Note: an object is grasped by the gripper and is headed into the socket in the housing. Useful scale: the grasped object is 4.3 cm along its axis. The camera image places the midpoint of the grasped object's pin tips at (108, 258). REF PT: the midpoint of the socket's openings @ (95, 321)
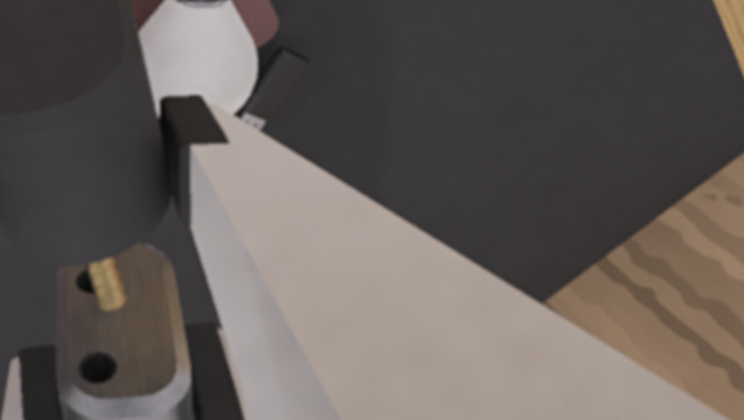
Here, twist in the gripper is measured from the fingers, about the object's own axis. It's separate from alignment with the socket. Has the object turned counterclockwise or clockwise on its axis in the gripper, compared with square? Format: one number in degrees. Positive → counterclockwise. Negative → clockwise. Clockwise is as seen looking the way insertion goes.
0
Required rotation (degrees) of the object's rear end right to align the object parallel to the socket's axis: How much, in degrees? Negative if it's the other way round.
8
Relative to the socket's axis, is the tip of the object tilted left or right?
Right
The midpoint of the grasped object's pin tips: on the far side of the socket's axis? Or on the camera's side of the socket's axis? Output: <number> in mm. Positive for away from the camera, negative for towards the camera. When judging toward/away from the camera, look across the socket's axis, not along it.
1.6
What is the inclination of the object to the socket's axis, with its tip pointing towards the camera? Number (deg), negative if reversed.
1
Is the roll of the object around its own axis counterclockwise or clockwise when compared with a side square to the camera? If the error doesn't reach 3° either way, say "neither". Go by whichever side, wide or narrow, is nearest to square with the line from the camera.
Clockwise
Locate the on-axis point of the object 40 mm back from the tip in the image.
(46, 51)
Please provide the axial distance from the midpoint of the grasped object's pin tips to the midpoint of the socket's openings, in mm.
12.9 mm
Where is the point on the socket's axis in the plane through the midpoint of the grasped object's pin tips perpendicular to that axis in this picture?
(88, 267)
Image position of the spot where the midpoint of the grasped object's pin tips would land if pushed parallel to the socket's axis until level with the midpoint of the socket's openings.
(114, 312)
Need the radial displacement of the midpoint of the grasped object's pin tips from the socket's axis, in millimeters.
3.8 mm
